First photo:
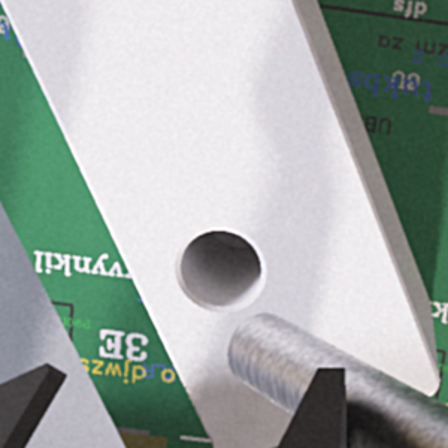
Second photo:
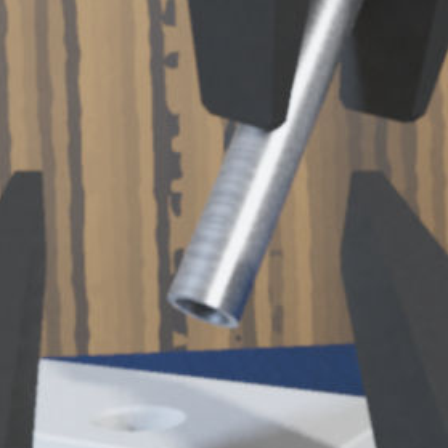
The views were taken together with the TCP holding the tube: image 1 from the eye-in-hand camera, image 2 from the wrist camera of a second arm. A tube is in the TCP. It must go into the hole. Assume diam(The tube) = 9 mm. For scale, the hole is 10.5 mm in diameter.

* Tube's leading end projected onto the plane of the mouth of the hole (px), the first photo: x=270, y=310
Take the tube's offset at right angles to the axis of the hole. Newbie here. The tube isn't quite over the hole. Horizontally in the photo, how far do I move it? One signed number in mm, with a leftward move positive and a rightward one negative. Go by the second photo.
+8.2 mm
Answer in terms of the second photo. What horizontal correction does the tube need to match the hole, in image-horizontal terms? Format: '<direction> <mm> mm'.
left 8.2 mm
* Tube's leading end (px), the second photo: x=202, y=311
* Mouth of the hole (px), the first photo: x=220, y=270
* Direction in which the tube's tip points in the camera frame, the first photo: [-0.56, -0.26, 0.79]
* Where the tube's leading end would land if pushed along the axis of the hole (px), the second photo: x=206, y=417
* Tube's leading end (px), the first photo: x=261, y=349
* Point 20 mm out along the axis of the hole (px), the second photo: x=131, y=251
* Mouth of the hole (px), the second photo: x=137, y=417
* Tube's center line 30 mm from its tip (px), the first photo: x=403, y=433
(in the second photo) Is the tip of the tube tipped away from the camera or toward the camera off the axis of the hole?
Toward
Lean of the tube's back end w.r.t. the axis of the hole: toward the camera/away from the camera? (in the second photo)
Away
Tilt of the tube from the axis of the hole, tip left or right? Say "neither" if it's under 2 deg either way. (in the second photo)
Left
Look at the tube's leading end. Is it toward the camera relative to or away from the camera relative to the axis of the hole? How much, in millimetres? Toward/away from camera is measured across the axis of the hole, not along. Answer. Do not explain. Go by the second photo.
Toward, 0.6 mm
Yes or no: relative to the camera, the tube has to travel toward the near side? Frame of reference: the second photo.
No
